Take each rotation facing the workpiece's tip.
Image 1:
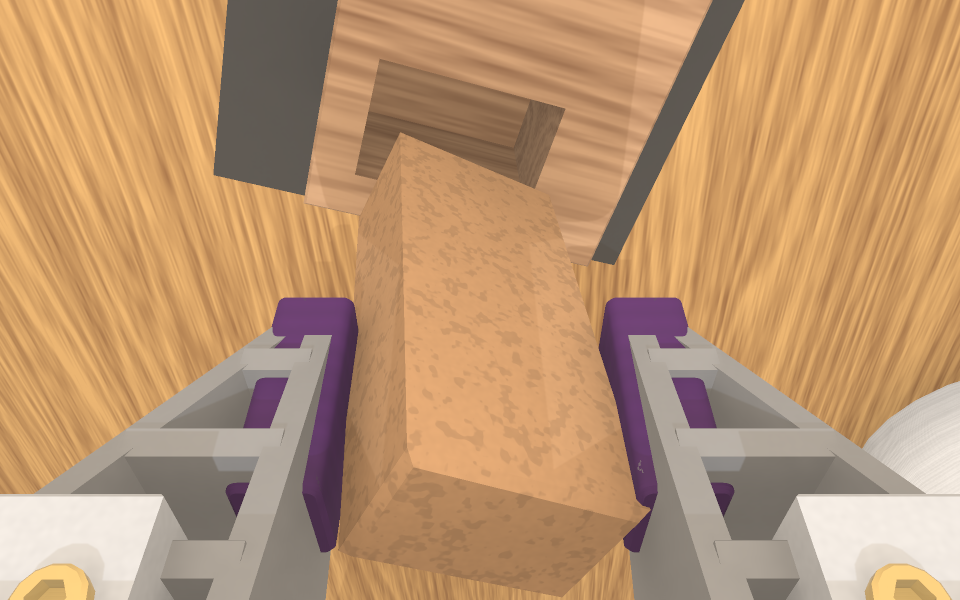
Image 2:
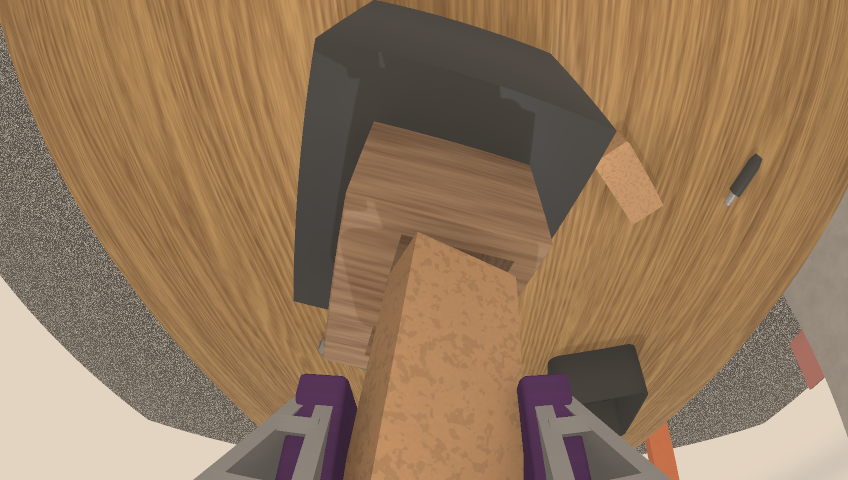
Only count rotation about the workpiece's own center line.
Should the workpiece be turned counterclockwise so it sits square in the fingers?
No
